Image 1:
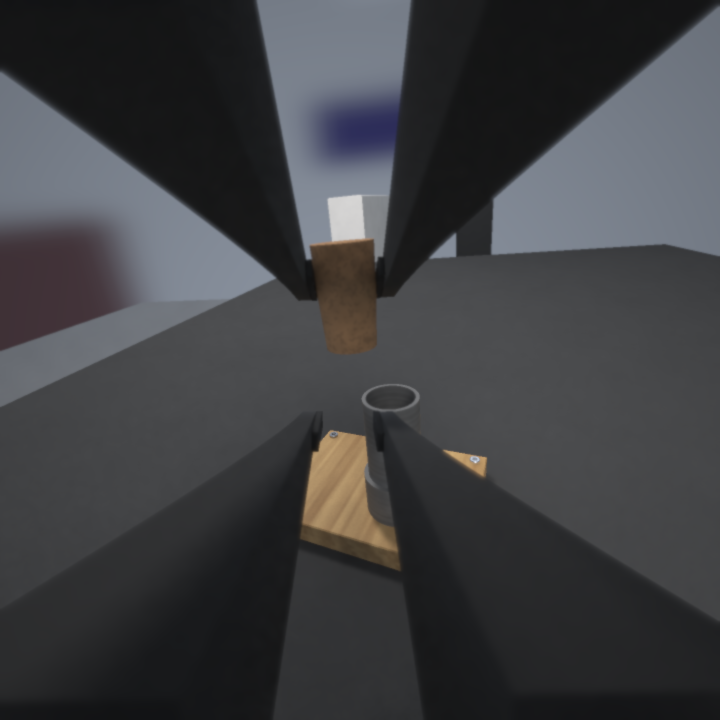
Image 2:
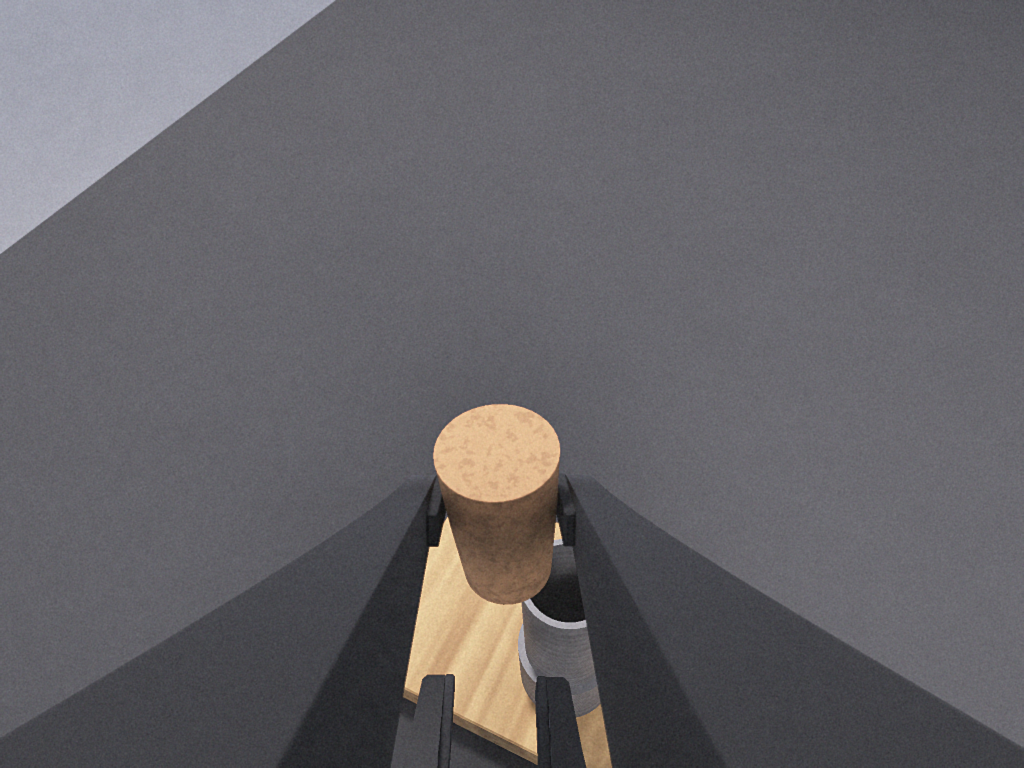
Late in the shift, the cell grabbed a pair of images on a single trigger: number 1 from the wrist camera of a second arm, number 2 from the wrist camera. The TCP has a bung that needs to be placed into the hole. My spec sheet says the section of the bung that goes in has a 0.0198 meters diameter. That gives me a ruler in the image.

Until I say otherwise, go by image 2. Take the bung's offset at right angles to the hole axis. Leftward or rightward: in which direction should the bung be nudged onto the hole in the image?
Rightward
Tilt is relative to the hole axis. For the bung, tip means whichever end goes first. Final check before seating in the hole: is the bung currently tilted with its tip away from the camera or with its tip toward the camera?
It is tilted with its tip 2.3° toward the camera.
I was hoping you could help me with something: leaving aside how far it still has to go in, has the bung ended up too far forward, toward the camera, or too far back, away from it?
forward
